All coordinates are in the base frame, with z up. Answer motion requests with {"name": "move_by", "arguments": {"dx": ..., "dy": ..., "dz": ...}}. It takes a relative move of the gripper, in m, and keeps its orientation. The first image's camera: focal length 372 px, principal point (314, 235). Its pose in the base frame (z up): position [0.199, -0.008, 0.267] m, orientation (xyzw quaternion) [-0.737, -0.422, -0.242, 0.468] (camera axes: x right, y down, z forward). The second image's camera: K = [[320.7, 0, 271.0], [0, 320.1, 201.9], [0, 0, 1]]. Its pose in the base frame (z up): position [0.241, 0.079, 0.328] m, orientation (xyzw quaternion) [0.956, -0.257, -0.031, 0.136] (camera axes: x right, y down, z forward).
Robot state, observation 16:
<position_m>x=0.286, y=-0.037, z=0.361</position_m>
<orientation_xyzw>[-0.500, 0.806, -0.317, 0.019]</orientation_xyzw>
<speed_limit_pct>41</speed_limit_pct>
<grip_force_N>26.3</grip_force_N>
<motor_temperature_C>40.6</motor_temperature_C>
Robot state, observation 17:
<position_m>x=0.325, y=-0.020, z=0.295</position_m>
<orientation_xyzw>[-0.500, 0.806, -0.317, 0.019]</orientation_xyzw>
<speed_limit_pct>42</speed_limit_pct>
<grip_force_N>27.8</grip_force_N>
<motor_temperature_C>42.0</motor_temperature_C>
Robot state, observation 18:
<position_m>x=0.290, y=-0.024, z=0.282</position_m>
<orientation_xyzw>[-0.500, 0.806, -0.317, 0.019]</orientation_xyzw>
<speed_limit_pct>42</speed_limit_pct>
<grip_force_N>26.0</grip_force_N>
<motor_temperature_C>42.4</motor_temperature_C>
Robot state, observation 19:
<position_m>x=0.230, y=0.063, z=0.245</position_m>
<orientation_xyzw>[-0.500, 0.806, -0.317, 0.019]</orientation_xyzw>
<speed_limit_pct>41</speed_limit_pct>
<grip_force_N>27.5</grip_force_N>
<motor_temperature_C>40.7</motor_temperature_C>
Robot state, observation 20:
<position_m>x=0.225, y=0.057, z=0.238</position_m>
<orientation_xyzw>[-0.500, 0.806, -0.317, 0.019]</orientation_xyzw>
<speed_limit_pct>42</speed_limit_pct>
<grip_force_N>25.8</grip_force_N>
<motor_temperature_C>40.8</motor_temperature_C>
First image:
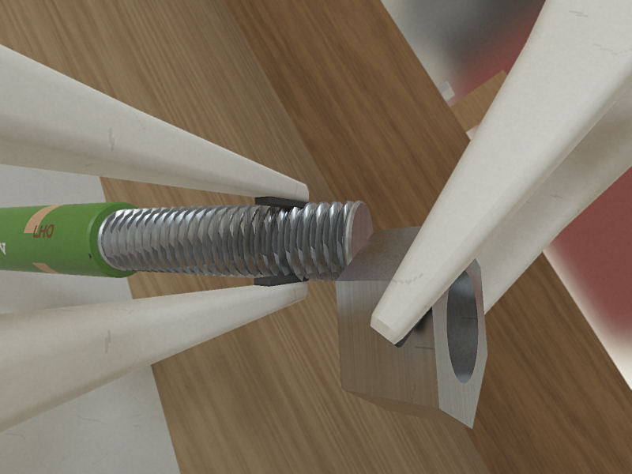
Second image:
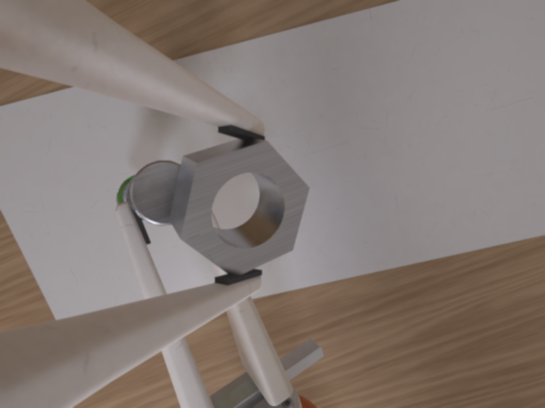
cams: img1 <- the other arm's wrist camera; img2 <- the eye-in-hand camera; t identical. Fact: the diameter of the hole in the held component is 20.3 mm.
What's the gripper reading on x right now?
0.225 m
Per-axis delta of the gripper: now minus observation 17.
x=-0.100, y=0.077, z=-0.057
